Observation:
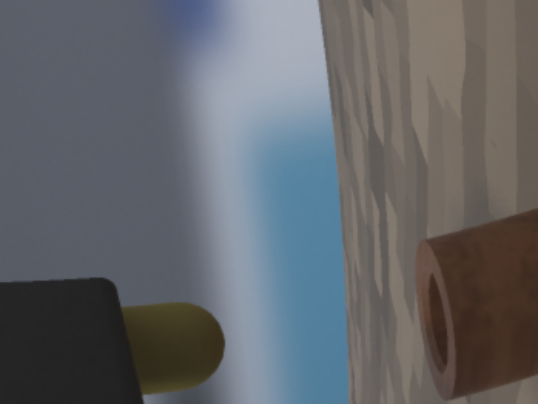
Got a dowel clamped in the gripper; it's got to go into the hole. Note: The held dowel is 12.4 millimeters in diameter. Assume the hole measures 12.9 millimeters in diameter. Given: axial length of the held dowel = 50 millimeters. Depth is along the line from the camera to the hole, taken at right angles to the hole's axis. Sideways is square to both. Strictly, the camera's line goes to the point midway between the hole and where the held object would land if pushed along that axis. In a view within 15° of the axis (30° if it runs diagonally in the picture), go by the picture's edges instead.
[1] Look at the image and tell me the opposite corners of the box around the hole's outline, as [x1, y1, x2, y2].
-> [423, 273, 446, 367]

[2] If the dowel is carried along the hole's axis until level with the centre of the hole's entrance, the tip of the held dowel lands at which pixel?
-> (426, 301)

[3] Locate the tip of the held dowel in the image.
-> (222, 340)

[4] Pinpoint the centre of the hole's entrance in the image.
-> (434, 320)

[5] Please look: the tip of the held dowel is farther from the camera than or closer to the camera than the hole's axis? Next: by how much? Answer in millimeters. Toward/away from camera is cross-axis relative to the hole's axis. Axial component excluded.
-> 3.1 mm farther

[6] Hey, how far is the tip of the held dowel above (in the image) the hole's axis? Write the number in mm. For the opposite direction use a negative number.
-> 2.8

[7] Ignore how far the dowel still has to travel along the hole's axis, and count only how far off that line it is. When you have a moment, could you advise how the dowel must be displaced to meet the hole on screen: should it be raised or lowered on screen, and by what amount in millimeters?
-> Lowered, 2.8 mm

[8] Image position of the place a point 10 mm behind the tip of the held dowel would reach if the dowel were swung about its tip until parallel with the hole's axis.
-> (148, 349)

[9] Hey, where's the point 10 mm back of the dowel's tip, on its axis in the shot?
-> (147, 349)

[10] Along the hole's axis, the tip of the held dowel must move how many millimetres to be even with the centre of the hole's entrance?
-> 27.5 mm

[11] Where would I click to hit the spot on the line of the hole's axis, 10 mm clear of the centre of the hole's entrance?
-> (358, 338)

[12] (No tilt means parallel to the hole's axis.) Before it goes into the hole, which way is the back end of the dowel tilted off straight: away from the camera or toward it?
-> The back end is tilted 17° toward the camera.

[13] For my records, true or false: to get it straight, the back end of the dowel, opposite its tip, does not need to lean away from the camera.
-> False

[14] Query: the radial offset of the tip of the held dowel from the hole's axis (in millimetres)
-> 4.2
